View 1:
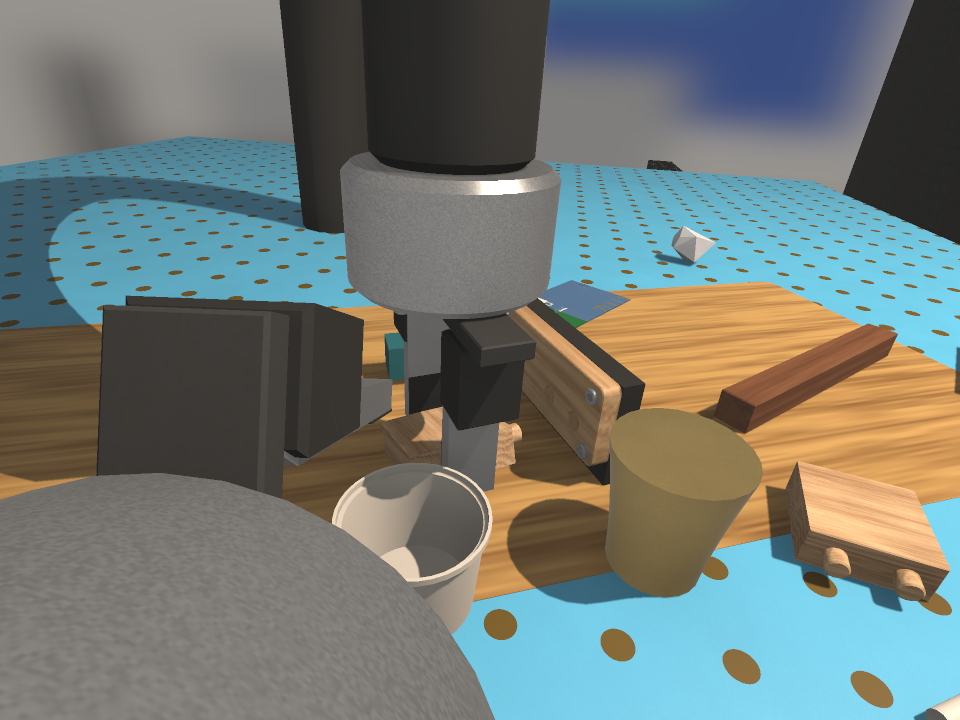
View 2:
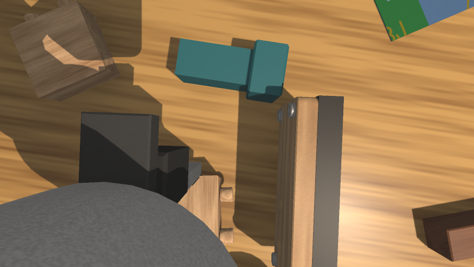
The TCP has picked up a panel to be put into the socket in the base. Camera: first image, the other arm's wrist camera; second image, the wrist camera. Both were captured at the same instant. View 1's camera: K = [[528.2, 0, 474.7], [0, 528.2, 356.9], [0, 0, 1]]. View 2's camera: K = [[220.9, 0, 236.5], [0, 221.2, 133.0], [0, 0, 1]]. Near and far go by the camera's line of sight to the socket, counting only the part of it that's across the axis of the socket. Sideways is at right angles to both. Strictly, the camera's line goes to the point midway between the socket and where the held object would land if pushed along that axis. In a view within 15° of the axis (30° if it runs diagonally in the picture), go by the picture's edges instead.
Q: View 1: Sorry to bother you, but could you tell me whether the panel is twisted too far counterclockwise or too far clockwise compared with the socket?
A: Counterclockwise
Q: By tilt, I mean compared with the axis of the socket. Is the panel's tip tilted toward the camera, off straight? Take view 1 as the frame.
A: No.
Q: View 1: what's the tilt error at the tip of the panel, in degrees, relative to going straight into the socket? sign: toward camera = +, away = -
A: -2°
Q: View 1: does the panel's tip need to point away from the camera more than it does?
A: no
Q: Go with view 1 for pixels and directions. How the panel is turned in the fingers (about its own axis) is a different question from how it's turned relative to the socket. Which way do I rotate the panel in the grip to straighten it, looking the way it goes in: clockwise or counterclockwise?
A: clockwise
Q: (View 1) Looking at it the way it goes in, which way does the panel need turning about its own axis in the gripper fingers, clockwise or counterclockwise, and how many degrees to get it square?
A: 16° clockwise
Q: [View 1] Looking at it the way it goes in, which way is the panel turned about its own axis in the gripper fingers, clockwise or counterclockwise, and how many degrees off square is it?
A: 16° counterclockwise
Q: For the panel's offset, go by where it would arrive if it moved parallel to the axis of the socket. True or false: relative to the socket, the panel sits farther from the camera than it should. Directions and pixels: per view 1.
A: True
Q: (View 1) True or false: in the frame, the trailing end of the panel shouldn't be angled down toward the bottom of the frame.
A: True
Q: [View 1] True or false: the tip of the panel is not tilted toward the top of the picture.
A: False
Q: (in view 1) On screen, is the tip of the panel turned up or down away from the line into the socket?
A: up
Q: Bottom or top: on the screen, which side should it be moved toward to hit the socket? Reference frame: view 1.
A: top
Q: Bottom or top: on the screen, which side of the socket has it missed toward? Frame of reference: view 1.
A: bottom
